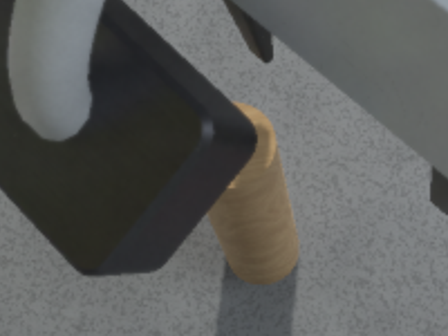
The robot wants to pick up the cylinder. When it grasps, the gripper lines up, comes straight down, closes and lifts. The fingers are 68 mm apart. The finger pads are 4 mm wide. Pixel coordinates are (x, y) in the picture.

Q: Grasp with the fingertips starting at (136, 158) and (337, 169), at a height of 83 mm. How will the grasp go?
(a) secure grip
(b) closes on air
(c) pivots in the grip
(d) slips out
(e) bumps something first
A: a
